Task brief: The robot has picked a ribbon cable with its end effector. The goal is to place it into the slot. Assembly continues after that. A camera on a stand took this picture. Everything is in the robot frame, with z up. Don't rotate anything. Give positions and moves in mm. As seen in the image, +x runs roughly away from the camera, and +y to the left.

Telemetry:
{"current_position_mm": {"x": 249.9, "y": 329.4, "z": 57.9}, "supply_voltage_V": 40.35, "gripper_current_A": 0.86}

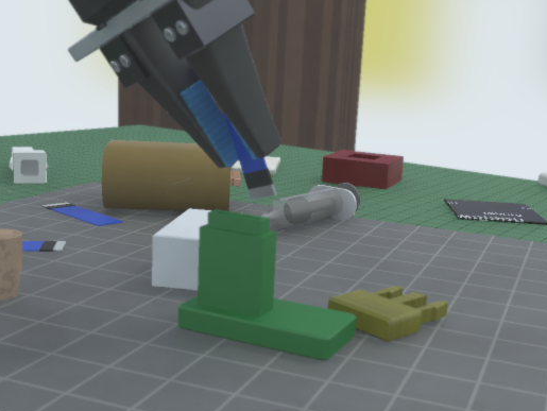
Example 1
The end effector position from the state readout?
{"x": 249.9, "y": 329.4, "z": 57.9}
